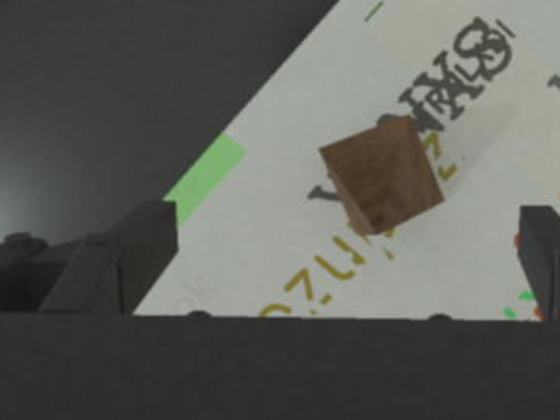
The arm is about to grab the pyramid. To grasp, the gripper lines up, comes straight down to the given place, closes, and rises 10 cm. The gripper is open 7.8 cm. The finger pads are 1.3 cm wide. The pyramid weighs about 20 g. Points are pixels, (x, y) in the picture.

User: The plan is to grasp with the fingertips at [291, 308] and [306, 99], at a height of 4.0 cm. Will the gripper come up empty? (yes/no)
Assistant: yes
